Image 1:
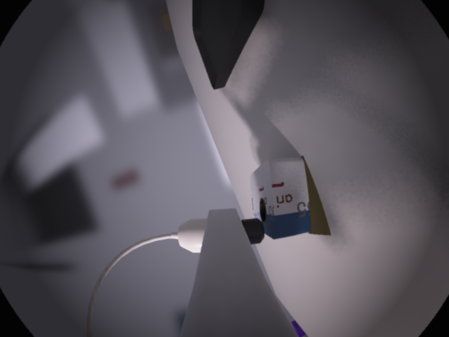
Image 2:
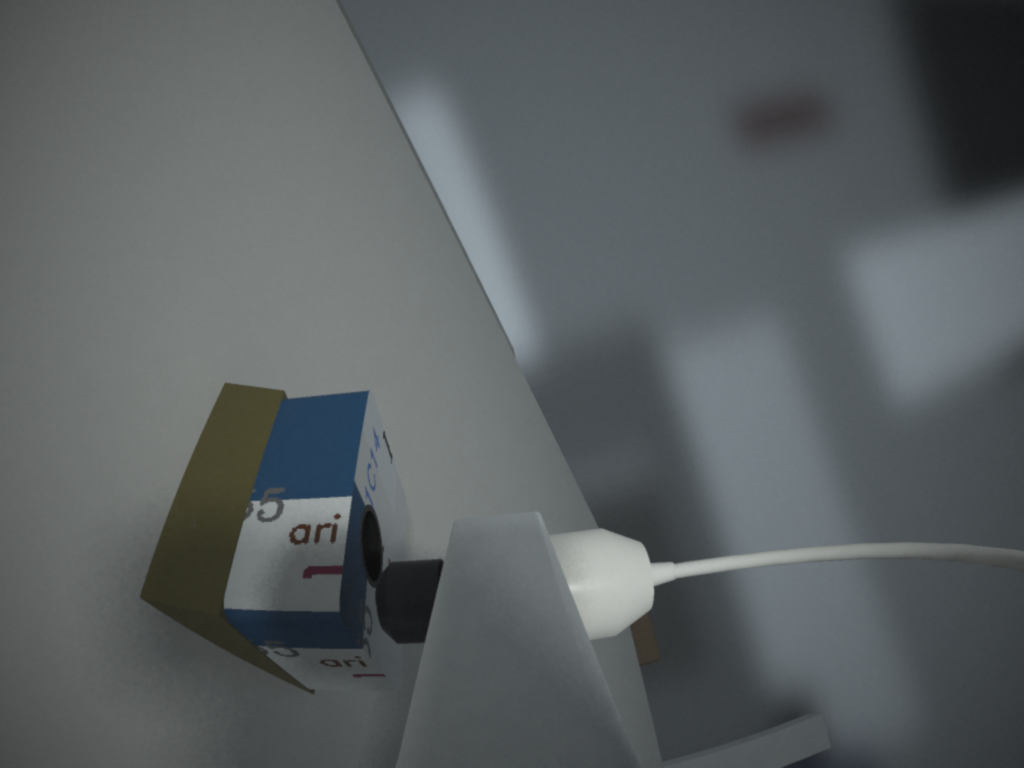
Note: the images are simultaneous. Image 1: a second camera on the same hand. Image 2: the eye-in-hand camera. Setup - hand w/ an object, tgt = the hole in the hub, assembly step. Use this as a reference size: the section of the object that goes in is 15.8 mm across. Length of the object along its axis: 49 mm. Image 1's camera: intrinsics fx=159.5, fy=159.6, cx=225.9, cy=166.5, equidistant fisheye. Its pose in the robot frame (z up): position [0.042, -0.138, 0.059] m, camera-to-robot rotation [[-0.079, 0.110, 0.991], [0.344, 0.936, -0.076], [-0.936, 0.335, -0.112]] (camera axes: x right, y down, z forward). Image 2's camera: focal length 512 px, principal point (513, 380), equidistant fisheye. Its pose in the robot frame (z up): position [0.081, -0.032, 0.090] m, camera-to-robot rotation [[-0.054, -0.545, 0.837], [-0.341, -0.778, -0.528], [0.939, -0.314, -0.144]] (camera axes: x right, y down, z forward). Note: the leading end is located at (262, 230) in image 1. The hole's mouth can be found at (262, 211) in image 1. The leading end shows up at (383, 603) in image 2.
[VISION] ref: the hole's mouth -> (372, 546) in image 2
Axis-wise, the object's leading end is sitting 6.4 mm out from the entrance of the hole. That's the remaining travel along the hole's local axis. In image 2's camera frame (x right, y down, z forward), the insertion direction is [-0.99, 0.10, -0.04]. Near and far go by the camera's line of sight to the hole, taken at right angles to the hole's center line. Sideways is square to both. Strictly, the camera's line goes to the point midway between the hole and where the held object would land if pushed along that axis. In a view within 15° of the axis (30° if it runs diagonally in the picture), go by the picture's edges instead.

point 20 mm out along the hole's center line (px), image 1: (235, 213)
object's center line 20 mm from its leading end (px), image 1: (229, 233)
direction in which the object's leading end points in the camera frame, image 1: [1.00, -0.06, 0.05]
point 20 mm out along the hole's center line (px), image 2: (458, 540)
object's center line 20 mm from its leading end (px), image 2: (489, 596)
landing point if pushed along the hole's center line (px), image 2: (351, 604)
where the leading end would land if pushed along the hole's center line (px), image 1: (272, 228)
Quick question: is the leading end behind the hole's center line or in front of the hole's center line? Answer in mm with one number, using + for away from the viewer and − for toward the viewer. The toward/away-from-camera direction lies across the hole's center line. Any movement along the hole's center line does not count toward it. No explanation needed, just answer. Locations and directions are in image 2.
-18.8
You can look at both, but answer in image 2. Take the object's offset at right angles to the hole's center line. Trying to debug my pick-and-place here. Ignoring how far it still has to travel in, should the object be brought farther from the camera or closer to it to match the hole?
Farther
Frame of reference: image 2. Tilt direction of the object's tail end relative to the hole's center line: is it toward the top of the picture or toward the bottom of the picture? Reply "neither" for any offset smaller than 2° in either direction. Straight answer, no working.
neither
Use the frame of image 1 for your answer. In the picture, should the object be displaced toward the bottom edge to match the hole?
No
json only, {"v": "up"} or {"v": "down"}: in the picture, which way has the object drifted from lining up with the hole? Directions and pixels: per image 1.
{"v": "down"}
